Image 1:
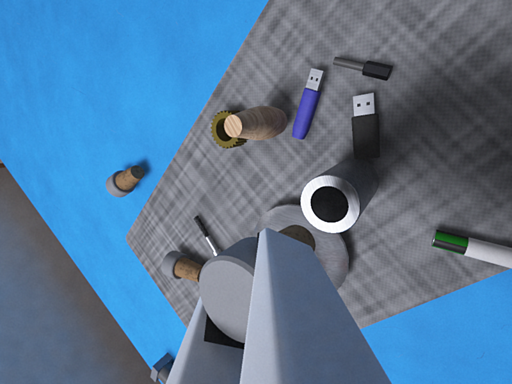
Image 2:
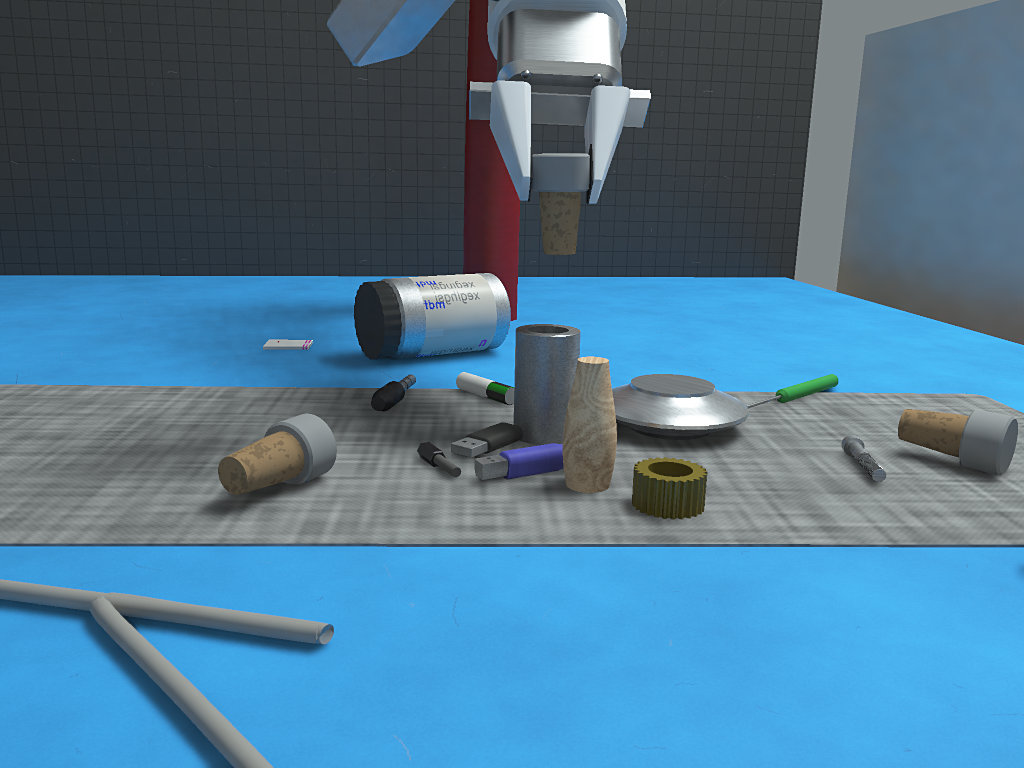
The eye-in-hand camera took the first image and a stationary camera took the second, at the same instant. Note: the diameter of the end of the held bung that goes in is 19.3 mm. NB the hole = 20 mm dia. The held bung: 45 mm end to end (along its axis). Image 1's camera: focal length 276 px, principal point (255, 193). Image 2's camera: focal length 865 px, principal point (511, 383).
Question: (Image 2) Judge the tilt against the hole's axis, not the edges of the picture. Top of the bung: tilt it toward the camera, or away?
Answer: Away
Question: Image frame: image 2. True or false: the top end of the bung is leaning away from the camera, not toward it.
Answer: False
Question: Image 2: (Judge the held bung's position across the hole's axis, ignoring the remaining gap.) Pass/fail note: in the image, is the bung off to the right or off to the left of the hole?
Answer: Off to the right
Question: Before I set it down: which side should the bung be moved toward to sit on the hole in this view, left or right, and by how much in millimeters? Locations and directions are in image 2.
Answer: Left, 4.2 millimeters
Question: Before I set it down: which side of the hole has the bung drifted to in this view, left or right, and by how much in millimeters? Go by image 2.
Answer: Right, 4.2 millimeters
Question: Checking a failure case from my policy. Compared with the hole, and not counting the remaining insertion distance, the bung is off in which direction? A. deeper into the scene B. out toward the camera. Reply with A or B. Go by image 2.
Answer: A
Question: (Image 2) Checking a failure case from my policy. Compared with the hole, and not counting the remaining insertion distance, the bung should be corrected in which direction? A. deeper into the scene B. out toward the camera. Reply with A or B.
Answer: B
